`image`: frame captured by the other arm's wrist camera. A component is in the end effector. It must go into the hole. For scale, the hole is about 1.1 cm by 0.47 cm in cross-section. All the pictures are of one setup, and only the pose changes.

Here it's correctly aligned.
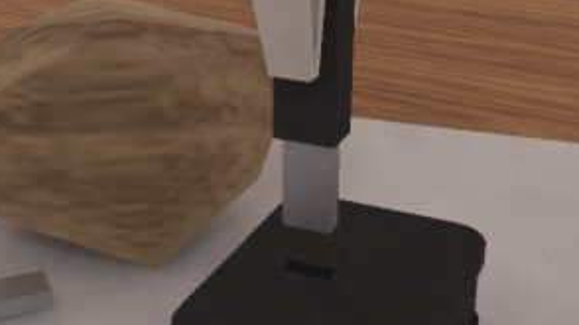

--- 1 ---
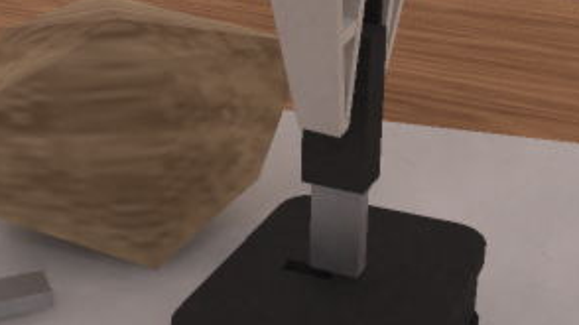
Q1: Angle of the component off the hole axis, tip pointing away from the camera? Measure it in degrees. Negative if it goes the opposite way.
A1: 0
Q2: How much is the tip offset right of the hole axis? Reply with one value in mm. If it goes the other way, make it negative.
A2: 6
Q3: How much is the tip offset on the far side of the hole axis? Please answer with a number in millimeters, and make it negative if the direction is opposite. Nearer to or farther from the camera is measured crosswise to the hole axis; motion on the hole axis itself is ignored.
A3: -3
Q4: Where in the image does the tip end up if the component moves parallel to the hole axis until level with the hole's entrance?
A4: (336, 278)

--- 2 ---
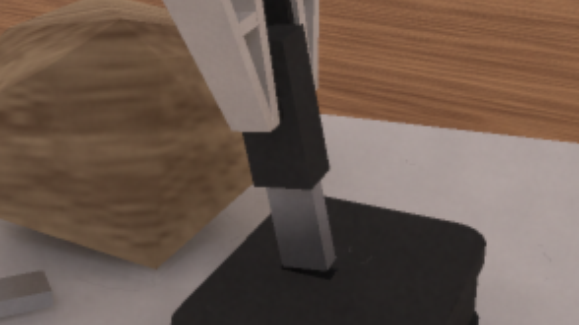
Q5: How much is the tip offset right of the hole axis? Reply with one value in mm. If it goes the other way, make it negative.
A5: 0
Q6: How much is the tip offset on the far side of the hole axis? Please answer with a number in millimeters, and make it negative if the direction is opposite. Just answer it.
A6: 0
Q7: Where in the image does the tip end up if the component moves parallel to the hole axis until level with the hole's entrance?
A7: (309, 268)

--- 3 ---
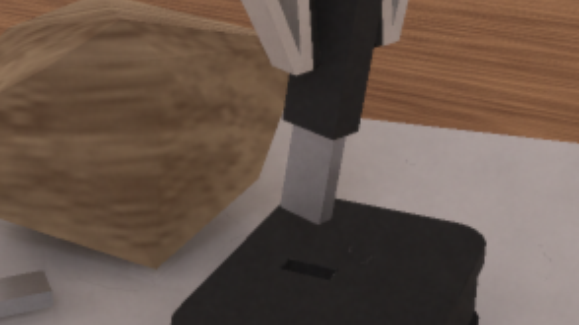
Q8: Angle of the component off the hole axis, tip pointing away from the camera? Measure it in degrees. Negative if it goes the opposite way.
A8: -2
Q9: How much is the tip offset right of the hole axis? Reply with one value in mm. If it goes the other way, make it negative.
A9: -1
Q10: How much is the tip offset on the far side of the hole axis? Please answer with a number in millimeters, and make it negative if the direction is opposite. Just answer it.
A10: 7
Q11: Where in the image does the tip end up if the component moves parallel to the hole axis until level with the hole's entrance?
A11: (304, 252)

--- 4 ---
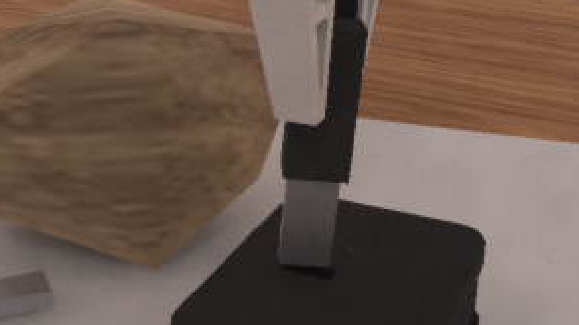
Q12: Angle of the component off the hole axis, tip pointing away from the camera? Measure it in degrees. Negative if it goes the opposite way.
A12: -2
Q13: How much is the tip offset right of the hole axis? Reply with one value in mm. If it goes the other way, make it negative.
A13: -1
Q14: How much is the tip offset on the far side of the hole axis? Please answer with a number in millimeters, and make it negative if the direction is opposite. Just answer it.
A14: -1
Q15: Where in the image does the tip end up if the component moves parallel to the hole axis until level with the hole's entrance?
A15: (302, 271)

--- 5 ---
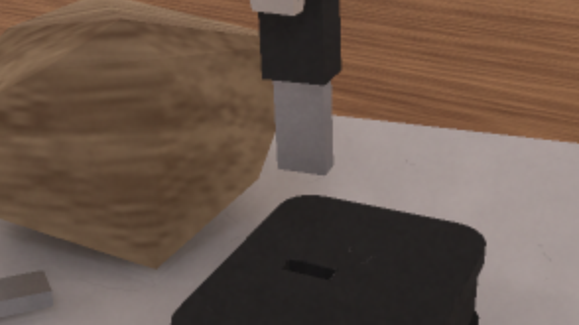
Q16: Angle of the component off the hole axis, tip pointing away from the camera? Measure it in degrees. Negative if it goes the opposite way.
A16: 0
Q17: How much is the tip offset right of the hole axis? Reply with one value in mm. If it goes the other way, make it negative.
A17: -1
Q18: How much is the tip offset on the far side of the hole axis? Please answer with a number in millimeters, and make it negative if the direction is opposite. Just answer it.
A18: 1
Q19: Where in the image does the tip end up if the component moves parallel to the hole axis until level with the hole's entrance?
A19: (303, 266)
